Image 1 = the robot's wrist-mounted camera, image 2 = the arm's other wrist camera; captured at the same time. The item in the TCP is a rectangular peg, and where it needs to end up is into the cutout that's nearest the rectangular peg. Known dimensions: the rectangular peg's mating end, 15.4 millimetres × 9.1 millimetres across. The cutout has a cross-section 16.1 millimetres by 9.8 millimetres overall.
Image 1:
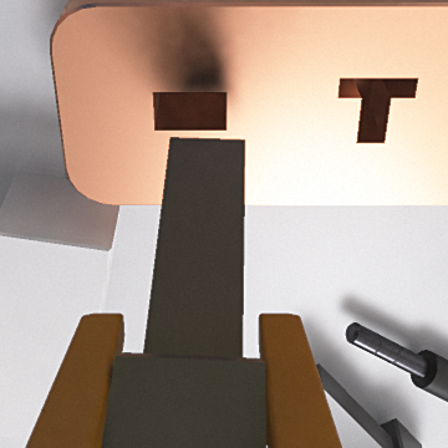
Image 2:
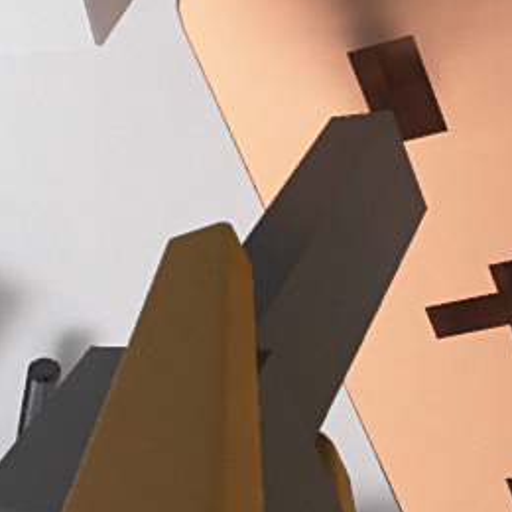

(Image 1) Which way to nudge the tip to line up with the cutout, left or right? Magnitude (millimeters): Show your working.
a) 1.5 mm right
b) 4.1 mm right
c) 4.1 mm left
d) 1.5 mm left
Tip at (208, 152), cutout at (190, 111)
Gap along the axis ≈ 10.6 mm
Pushed straight in, it lands at (208, 125)
Its miss has a component of 18.6 px right
Scale that way ≈ 4.54 px/mm
Offset = 18.6 / 4.54 = 4.1 mm
Answer: c
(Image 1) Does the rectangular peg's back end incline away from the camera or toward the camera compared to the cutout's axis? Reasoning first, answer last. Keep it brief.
If it were straight, the rectangular peg would be seen about 35° from end-on
It's seen about 51° from end-on
Its back end leans 51 - 35 = 16° away from the camera, so its tip points toward the camera
Answer: Away
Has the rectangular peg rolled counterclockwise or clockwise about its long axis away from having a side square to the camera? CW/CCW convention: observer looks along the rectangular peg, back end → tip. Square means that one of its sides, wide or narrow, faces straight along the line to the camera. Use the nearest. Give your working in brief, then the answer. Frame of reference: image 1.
Across its tip, its midline runs from (171, 151) to (245, 153)
Square to the camera, that would run from (170, 149) to (245, 154)
So it's rolled about 3° counterclockwise
Answer: Counterclockwise
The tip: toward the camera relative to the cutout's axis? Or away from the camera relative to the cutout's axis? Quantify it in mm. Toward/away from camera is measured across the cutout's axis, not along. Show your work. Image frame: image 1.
Image 1: tip at (208, 152), cutout at (190, 111)
Image 2: tip at (379, 162), cutout at (397, 92)
Let g be the gap along the axis, d the offset away from image 1's camera, and s the offset to the right in image 1
s ≈ 4.1 mm
In image 1 it looks 8.2 mm out along the axis: 0.52 g + 0.86 d - 0.02 s = 8.2
In image 2 it looks -1.6 mm across the axis (right is positive): -0.93 d + 0.35 s = -1.6
Solving: g = 10.5 mm, d = 3.3 mm
Answer: 3.3 mm away
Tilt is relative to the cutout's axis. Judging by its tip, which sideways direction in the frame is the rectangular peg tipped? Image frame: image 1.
Right
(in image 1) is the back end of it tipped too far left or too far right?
left
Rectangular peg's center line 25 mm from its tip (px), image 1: (200, 261)
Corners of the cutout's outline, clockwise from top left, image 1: (152, 92), (227, 92), (226, 130), (154, 130)
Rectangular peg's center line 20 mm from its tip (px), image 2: (323, 258)
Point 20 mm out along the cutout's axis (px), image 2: (390, 172)
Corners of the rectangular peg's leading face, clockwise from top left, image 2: (331, 116), (391, 110), (427, 208), (368, 211)
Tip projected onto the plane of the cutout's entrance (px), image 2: (383, 121)
